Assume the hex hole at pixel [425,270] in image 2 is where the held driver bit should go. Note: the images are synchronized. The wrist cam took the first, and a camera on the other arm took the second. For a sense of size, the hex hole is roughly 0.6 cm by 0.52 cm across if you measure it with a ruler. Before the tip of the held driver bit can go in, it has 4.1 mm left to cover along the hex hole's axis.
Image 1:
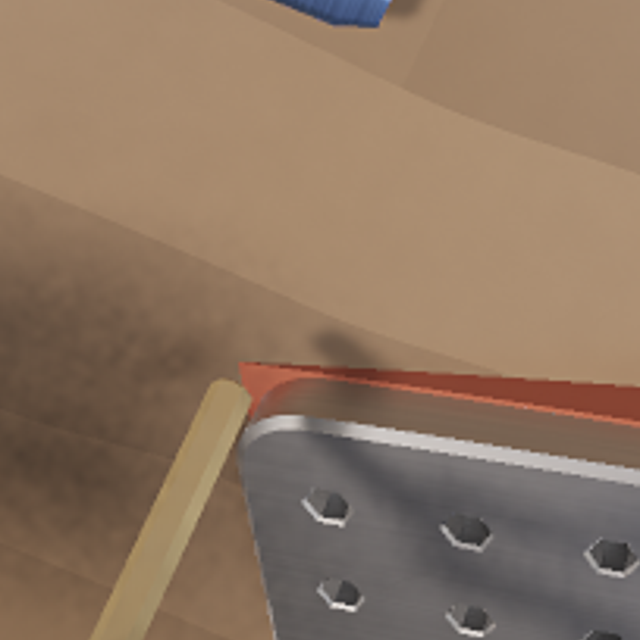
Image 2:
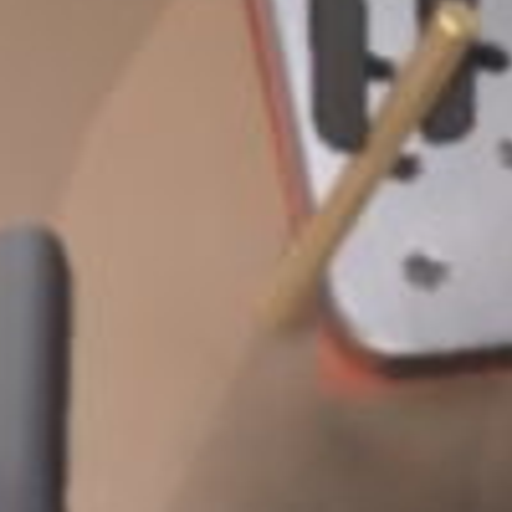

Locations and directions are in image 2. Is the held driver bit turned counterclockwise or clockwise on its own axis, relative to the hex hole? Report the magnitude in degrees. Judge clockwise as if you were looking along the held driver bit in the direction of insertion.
Hard to tell from this view: somewhere between 33° clockwise and 5° clockwise. I'd look again from closer, or from another side.
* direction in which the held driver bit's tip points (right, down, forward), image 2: [-0.26, 0.49, 0.83]
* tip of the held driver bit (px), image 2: [274, 317]
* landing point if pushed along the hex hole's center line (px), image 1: [245, 366]
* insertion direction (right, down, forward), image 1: [0.42, -0.72, 0.55]
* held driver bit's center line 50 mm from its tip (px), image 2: [409, 97]
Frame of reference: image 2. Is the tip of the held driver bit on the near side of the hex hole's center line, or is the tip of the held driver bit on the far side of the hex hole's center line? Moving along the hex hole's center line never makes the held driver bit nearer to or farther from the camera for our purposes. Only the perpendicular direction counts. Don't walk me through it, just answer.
near side
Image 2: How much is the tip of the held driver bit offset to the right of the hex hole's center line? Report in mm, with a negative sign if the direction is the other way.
-19.2
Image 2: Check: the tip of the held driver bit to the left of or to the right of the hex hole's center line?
left
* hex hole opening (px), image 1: [328, 507]
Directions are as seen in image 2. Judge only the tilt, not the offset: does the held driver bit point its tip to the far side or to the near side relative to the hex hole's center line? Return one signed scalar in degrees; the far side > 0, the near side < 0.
0
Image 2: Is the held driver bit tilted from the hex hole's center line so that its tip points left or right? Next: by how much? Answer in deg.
left, 16°
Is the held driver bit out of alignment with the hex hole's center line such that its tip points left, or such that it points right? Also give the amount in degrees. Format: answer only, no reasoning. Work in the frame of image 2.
left, 16°
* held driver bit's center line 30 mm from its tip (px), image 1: [126, 618]
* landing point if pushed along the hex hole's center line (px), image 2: [273, 333]
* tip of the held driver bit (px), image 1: [232, 389]
